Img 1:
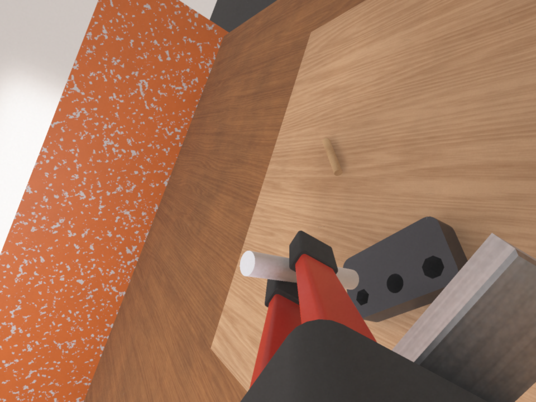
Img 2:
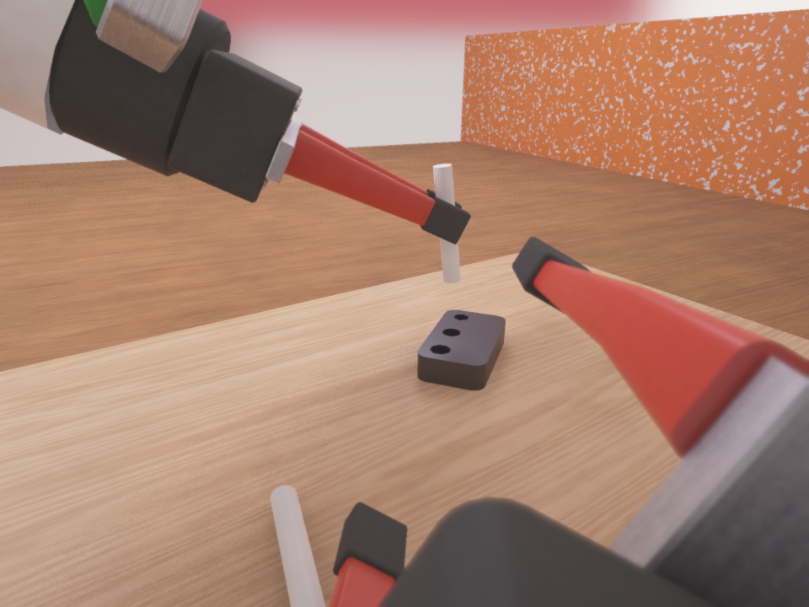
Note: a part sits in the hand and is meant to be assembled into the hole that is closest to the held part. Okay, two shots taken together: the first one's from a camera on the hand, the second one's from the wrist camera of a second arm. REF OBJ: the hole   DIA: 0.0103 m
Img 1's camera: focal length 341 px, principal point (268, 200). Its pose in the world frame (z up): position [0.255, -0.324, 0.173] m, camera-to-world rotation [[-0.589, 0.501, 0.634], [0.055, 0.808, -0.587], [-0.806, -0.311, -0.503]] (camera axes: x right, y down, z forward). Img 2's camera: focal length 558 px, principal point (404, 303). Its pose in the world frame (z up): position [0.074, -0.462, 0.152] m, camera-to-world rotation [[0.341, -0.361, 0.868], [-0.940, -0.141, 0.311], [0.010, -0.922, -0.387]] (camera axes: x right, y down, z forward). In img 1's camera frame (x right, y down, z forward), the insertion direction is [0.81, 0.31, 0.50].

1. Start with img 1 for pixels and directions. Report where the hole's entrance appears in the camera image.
(394, 283)

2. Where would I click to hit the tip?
(350, 279)

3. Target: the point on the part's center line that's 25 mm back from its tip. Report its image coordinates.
(315, 274)

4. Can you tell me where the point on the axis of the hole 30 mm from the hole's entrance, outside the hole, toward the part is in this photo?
(356, 271)

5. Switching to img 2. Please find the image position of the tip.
(452, 280)

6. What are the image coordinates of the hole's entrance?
(451, 332)

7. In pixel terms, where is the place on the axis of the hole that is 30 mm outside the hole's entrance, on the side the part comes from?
(453, 282)

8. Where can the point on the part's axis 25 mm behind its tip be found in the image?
(448, 236)

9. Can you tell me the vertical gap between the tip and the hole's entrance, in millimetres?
30

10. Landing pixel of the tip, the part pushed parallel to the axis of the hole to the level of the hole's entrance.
(449, 328)

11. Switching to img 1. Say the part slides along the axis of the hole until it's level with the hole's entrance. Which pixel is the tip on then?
(388, 290)

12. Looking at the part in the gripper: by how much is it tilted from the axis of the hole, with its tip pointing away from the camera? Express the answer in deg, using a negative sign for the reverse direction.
6

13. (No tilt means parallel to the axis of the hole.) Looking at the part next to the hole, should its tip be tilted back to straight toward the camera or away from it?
Its tip should be tilted back toward the camera.

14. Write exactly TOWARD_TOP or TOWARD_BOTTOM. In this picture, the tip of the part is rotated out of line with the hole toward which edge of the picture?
TOWARD_TOP

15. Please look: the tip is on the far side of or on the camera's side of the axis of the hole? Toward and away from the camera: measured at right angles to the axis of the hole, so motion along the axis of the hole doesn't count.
Far side

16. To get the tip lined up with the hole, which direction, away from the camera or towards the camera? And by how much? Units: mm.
3 mm towards

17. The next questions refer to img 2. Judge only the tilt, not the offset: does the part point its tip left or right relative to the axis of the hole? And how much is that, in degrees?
7° right

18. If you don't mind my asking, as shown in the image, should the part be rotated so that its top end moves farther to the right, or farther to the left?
Its top end should move 7° farther to the right.
